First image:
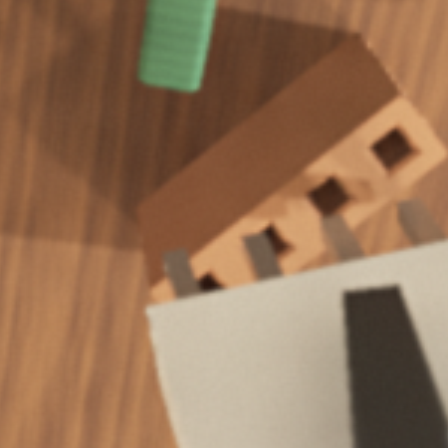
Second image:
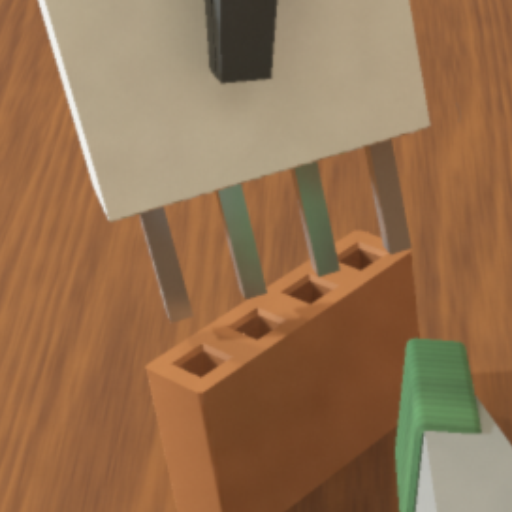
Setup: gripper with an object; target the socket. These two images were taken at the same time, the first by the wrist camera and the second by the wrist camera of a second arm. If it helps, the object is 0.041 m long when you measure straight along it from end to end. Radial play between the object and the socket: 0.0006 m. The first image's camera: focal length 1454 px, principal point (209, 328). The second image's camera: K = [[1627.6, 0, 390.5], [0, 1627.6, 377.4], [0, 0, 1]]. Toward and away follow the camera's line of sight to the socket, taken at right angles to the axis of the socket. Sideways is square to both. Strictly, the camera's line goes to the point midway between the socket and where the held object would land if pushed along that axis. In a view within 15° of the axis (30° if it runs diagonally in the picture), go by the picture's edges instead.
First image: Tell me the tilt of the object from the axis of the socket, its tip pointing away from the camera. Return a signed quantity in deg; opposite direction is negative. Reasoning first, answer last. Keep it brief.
If it were straight, the object would be seen about 27° from end-on
It's seen about 32° from end-on
Its back end leans 32 - 27 = 5° away from the camera, so its tip points towards the camera
Final answer: -5
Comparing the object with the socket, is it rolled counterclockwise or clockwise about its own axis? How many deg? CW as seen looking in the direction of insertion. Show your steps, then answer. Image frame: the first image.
Across its tip, its midline runs from (163, 263) to (419, 207)
Matched to the socket, that would run from (190, 314) to (398, 152)
So it's rolled about 30° clockwise
Final answer: 30° clockwise
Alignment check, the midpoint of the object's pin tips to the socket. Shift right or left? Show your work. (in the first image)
Tip at (292, 235), socket at (297, 223)
Gap along the axis ≈ 3.1 mm
Pushed straight in, it lands at (287, 222)
Its miss has a component of 8.6 px left
Scale that way ≈ 9.88 px/mm
Offset = 8.6 / 9.88 = 0.9 mm
Final answer: right
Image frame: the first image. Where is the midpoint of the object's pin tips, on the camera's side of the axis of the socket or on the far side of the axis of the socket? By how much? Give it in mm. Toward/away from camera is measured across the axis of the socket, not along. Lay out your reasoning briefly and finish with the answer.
The first image: tip at (292, 235), socket at (297, 223)
The second image: tip at (290, 280), socket at (283, 305)
Let g be the gap along the axis, d the offset away from the first image's camera, and s the offset to the right in the first image
s ≈ -0.9 mm
In the first image it looks 0.8 mm out along the axis: 0.45 g + 0.89 d + 0.01 s = 0.8
In the second image it looks 2.5 mm out along the axis: 0.85 g + 0.48 d - 0.22 s = 2.5
Solving: g = 3.1 mm, d = -0.6 mm
Final answer: 0.6 mm to the camera's side
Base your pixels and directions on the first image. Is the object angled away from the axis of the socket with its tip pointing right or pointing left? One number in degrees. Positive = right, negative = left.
-2
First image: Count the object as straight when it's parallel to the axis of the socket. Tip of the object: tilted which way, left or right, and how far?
2° to the left
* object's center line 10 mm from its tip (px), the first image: (317, 285)
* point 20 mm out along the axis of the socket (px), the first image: (336, 316)
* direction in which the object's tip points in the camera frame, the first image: [-0.19, -0.53, 0.83]
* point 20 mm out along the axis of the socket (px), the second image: (257, 135)
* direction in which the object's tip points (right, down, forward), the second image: [0.17, 0.83, 0.53]
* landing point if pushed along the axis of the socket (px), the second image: (293, 305)
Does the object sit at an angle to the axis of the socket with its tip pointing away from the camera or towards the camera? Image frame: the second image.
towards
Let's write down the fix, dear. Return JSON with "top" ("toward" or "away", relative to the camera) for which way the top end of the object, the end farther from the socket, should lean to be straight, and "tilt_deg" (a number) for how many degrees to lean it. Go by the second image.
{"top": "toward", "tilt_deg": 3}
